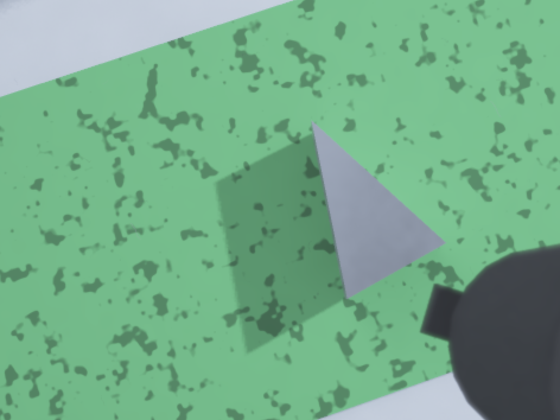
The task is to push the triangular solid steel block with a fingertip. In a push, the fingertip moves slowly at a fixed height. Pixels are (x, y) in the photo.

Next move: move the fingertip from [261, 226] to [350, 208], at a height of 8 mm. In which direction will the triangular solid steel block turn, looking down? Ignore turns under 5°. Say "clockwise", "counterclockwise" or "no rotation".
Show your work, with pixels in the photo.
In the photo, it goes mostly right.
The center of mass is at [366, 222].
The push's line passes above the center of mass.
Pushing right, above the center of mass, turns it clockwise.
Answer: clockwise
